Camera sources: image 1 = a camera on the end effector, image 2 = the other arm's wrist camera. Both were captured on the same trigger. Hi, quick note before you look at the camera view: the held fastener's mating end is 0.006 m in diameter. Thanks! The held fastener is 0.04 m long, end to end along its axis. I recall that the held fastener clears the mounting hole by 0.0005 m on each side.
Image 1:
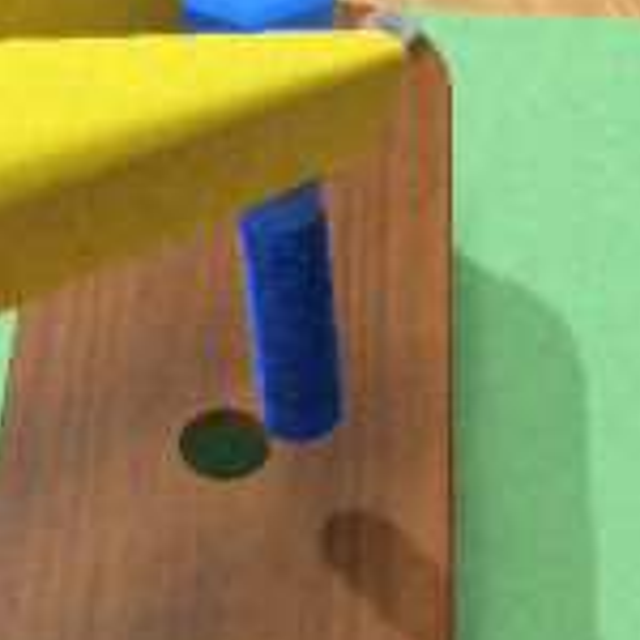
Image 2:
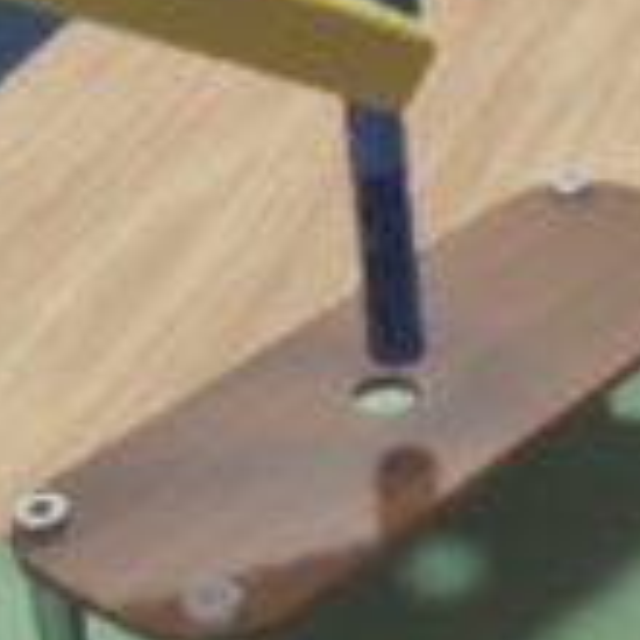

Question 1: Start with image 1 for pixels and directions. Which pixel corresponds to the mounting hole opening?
[225, 444]
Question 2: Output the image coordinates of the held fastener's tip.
[302, 415]
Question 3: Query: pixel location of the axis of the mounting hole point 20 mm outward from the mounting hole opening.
[226, 261]
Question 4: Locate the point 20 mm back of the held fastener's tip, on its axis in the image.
[281, 205]
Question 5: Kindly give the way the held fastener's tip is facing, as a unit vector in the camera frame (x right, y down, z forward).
[0.03, 0.80, 0.60]
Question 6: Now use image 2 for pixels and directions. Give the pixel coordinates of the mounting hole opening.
[384, 392]
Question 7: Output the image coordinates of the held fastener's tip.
[397, 356]
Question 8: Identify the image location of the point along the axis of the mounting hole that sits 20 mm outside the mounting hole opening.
[370, 220]
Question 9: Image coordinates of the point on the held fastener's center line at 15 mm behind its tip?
[383, 213]
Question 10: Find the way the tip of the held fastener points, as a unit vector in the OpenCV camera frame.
[0.08, 0.91, 0.41]
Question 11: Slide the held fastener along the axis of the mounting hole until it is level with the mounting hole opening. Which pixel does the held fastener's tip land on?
[403, 426]
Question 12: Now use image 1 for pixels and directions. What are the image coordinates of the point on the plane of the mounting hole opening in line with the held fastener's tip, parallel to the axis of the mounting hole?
[299, 486]
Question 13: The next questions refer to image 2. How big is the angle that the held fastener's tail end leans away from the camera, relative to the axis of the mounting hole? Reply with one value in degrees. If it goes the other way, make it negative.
+7
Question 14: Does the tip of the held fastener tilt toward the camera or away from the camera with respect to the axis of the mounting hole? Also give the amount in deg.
toward, 7°
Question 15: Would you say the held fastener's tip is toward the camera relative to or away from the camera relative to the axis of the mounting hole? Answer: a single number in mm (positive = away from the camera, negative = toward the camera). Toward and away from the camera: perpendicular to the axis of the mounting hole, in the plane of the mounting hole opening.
-6.6
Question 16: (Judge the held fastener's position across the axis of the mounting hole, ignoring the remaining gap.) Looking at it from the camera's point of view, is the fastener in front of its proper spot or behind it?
front
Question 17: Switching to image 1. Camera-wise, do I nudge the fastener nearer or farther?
farther
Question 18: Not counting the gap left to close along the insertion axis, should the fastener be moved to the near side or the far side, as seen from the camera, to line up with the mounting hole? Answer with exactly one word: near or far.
far
